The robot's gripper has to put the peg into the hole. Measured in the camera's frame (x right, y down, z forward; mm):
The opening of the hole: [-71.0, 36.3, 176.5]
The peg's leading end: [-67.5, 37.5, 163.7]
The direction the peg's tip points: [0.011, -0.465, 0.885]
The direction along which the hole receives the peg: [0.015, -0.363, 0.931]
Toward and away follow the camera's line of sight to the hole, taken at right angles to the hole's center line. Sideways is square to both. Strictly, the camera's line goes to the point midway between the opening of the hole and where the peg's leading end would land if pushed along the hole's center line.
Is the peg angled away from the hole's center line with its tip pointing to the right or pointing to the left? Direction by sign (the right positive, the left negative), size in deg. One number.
-4.0
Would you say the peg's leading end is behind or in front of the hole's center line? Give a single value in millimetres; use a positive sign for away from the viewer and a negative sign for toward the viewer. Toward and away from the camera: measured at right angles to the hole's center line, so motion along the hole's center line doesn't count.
-5
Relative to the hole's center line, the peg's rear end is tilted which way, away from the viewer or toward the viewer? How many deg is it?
5.0 deg away
